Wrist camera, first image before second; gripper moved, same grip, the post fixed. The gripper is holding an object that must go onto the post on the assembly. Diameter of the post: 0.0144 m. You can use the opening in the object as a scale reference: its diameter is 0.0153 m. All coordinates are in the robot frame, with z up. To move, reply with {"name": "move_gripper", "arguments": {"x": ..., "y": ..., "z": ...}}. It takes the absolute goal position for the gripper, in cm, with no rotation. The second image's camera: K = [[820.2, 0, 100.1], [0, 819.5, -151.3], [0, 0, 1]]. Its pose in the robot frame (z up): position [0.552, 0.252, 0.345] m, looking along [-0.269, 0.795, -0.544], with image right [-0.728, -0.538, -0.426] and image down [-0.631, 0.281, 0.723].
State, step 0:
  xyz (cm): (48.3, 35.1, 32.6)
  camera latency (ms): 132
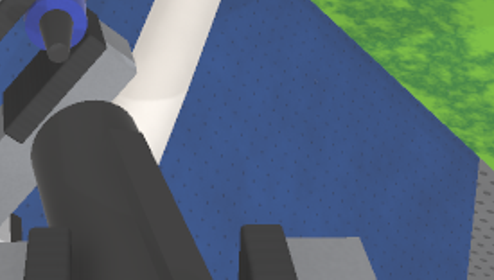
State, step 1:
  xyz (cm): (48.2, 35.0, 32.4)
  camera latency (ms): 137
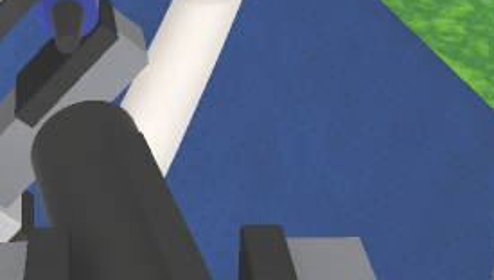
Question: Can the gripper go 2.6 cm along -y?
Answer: {"name": "move_gripper", "arguments": {"x": 48.2, "y": 32.4, "z": 32.4}}
